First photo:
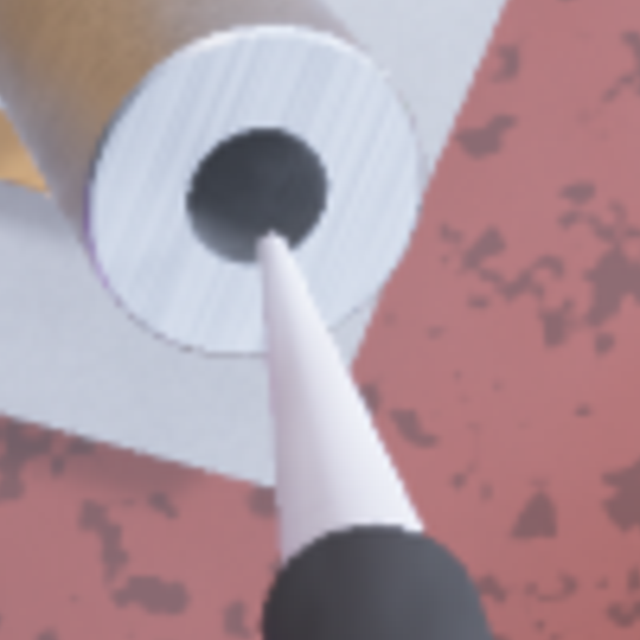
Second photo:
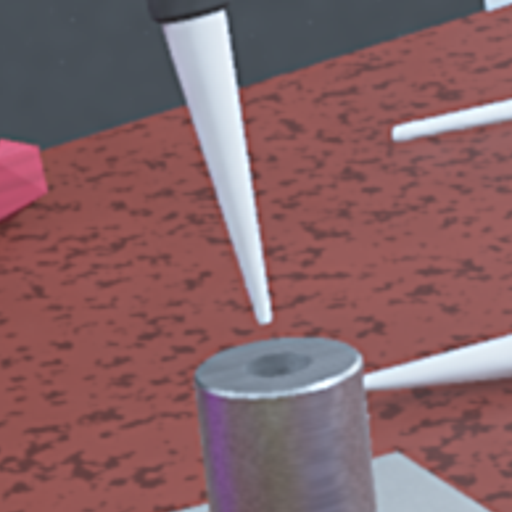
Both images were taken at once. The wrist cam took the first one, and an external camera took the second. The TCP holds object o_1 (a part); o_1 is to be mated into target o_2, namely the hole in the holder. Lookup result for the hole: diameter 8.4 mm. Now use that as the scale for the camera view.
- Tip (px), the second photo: (265, 321)
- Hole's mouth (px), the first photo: (257, 196)
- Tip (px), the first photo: (272, 247)
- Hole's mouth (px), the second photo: (277, 364)
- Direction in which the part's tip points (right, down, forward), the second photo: [0.21, 0.97, 0.12]
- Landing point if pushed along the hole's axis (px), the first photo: (243, 204)
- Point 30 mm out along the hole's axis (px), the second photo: (250, 124)

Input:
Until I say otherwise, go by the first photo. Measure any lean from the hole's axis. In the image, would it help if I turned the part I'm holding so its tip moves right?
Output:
No

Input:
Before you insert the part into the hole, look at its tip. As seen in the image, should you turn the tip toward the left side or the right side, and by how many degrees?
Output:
The left side, 11 degrees
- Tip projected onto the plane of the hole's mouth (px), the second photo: (269, 364)

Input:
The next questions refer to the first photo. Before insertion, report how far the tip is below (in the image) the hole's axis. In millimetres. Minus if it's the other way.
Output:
0

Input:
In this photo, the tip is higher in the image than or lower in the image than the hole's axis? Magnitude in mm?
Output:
0 mm
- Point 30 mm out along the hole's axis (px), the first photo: (441, 458)
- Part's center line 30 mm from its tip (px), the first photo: (345, 526)

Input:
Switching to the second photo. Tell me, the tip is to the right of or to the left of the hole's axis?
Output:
Left

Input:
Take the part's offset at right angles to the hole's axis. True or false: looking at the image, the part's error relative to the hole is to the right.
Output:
False
